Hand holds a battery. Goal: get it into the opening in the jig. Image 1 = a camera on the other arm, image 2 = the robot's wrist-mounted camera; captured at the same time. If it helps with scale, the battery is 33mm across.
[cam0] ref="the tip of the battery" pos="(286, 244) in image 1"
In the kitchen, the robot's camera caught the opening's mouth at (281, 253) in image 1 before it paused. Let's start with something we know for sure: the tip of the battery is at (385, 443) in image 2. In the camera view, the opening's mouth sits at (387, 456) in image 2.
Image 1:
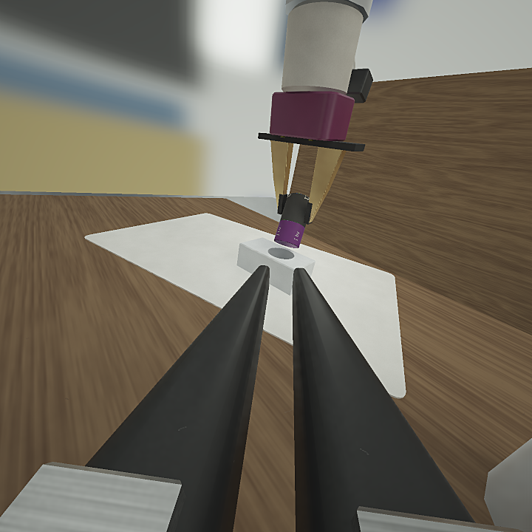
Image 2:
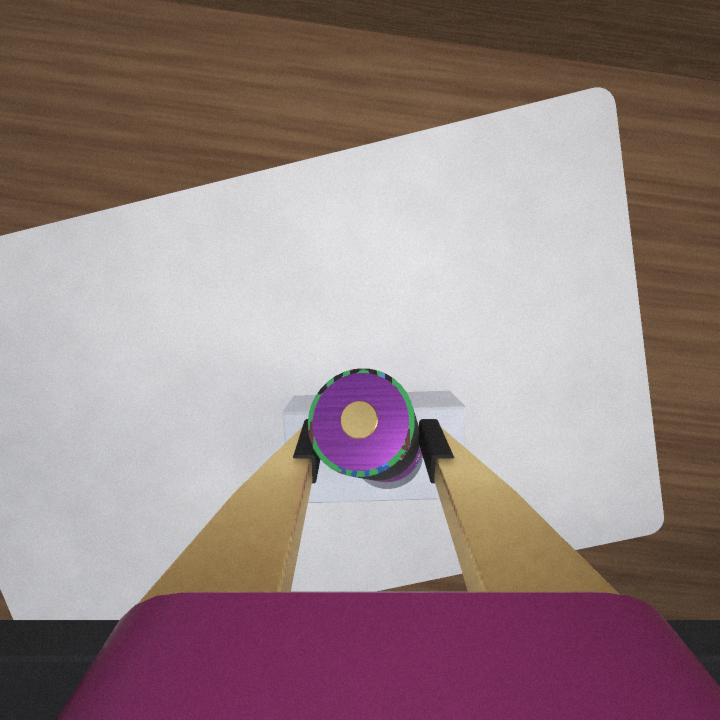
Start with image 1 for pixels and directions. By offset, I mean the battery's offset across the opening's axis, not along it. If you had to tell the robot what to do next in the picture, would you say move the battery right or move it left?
I'd say move it left.
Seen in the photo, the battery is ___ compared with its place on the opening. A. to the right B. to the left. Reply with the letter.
A
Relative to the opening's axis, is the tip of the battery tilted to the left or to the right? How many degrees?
4.5 degrees left
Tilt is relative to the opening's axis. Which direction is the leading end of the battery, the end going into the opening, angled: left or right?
left
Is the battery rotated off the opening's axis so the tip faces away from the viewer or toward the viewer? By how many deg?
29.8 degrees toward
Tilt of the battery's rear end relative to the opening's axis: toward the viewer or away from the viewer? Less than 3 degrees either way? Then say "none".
away
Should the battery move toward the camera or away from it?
toward
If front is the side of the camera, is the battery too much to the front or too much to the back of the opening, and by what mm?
Too much to the back, 9.3 mm.
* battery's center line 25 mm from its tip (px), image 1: (292, 225)
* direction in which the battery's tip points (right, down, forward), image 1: [-0.30, 0.95, -0.05]
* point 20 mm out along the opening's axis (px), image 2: (391, 475)
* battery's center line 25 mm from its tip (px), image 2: (377, 436)
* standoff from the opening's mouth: 9.5 mm
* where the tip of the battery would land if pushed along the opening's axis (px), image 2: (384, 436)
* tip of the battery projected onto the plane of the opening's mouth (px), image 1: (284, 251)
